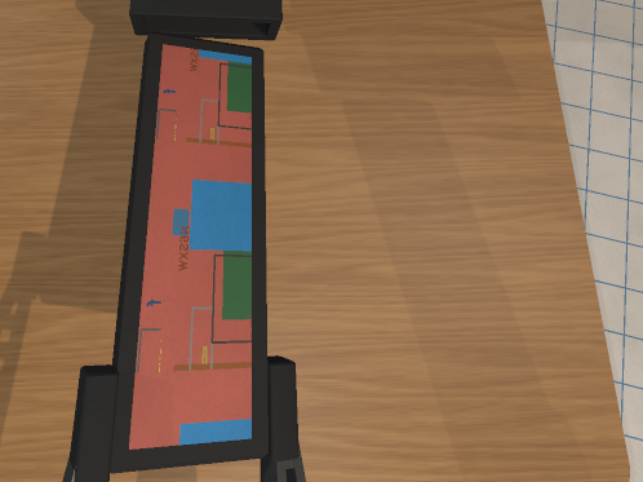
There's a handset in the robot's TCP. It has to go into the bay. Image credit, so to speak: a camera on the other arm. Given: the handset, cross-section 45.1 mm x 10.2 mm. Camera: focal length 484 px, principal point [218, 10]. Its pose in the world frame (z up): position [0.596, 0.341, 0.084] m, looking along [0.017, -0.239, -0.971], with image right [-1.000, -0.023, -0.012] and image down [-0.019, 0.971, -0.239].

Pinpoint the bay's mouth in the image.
[205, 27]
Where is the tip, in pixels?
[205, 43]
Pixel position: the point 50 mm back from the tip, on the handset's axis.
[199, 179]
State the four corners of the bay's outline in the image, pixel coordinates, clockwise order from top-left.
[141, 18], [270, 23], [265, 36], [144, 31]
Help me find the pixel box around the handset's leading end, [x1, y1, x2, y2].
[149, 31, 259, 53]
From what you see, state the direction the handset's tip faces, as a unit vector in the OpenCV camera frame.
[0.03, -0.90, 0.43]
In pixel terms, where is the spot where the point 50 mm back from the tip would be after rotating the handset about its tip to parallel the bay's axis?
[199, 178]
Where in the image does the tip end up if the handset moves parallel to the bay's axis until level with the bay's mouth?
[205, 37]
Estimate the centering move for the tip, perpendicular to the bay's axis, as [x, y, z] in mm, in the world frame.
[-0.4, -1.9, 8.6]
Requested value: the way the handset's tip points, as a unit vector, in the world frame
[0.00, -0.98, -0.20]
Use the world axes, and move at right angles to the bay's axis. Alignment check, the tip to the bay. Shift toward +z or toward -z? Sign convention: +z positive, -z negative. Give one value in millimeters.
9
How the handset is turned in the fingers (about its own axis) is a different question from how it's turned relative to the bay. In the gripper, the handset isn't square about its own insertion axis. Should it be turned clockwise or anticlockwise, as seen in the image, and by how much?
clockwise, 4°
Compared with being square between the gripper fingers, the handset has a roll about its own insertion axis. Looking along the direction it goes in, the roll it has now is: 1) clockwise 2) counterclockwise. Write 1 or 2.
2
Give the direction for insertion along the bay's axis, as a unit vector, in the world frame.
[0.00, -0.98, -0.22]
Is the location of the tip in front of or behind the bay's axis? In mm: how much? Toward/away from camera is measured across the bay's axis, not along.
behind, 9 mm
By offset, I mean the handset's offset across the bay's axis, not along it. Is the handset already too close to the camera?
No
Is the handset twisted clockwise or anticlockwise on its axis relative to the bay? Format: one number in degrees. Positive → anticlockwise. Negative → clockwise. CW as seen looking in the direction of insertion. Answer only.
-16
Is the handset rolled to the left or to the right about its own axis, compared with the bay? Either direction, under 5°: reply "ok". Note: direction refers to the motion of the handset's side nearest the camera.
right
